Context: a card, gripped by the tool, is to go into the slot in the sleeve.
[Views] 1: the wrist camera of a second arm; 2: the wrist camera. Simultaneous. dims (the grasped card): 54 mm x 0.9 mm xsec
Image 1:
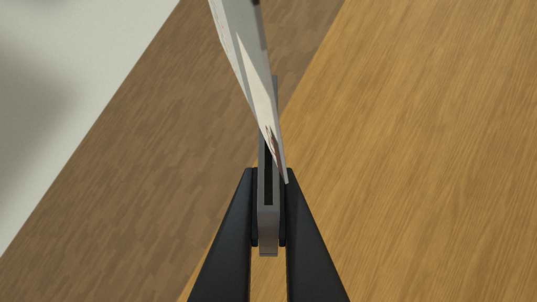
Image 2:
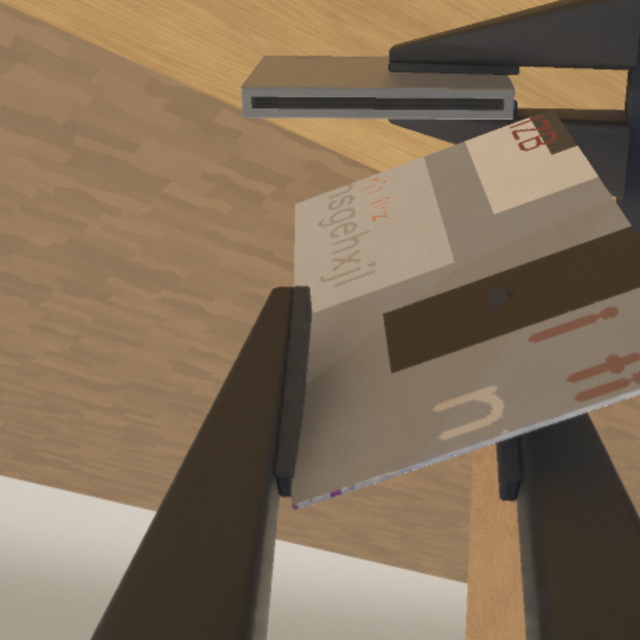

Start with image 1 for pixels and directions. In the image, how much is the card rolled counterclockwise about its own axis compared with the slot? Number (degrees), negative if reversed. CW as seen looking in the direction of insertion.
+21

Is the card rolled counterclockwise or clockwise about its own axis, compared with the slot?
Counterclockwise

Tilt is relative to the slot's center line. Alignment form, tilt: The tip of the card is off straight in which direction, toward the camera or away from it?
The tip is off straight by 5° away from the camera.

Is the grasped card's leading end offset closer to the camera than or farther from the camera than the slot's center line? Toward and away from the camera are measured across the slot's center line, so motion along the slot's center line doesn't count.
Closer

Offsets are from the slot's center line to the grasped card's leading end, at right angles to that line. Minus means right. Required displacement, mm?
-5.4 mm

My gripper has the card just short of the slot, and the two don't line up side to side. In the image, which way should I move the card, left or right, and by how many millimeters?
Right, 5.4 mm

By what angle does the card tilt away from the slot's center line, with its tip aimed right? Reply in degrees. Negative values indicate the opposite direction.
+7

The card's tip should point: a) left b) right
a

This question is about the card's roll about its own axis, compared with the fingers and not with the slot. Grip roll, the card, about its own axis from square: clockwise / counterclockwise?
Counterclockwise
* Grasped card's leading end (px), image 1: [250, 102]
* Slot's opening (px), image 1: [268, 133]
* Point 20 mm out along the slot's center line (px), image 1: [268, 92]
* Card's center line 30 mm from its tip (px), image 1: [227, 14]
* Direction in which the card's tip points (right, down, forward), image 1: [0.12, 0.50, 0.86]
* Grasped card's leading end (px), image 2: [422, 158]
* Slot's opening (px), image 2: [377, 103]
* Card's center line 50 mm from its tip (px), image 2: [459, 286]
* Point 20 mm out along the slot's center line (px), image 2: [375, 126]
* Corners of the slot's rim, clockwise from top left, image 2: [251, 96], [504, 98], [503, 110], [251, 108]
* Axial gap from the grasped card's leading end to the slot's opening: 25.8 mm
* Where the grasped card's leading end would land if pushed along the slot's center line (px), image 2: [420, 126]
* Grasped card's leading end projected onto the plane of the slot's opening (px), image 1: [253, 156]

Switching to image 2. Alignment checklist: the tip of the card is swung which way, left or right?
left

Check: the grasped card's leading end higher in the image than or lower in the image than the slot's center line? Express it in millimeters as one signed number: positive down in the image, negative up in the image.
+5.1

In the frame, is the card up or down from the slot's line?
It's down from the line in the frame.

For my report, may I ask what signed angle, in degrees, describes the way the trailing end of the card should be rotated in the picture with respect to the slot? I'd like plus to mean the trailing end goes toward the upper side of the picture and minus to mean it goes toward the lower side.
+7°
